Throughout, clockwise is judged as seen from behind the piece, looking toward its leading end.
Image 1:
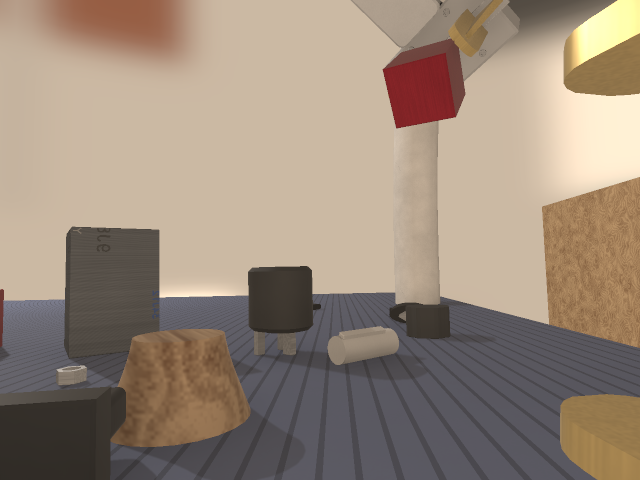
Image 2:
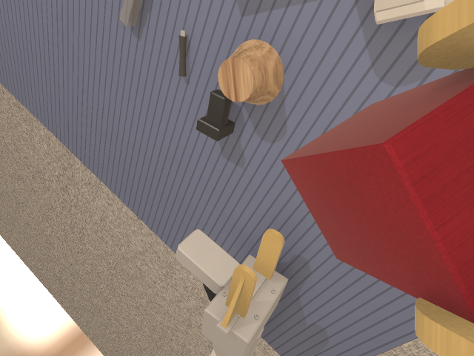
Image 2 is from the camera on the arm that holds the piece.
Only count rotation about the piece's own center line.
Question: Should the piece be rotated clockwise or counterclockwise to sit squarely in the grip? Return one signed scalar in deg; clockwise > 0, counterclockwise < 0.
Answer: +32

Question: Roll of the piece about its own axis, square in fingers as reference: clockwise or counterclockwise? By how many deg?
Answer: Counterclockwise, 32°

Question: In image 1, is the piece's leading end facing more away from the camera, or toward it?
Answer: Toward
